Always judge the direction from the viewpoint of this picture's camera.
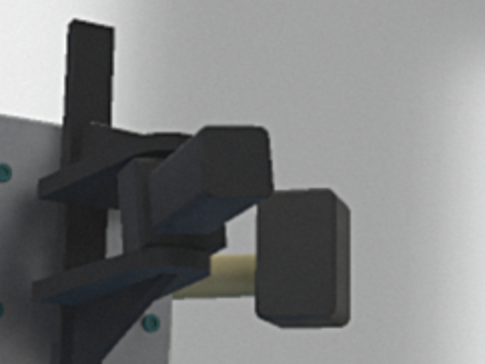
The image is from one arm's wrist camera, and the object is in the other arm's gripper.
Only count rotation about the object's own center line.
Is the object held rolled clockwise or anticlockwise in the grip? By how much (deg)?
anticlockwise, 6 degrees

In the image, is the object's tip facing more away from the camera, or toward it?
toward
